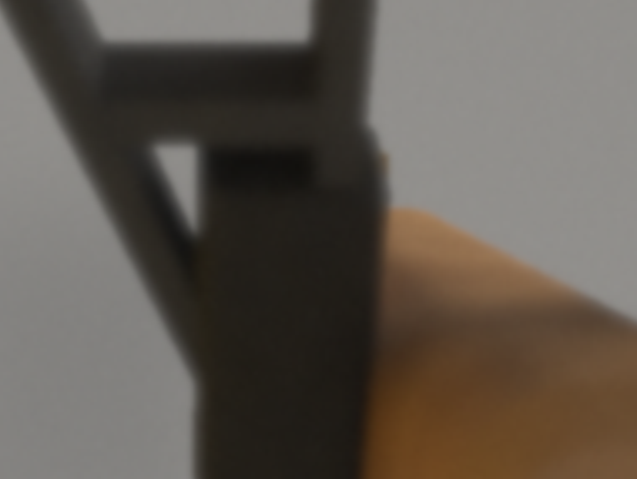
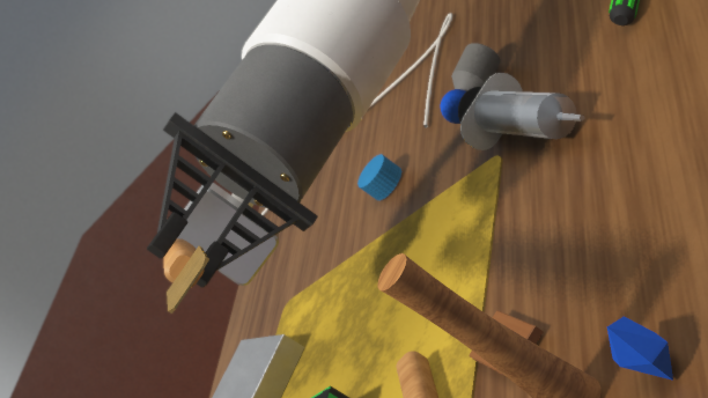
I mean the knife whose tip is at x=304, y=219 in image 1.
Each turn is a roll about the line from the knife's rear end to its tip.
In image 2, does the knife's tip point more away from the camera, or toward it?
toward

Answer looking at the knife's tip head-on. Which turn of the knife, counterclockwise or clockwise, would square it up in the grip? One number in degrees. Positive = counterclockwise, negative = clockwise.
-1

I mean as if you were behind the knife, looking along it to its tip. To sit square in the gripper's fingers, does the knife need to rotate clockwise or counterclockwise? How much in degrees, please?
1° counterclockwise
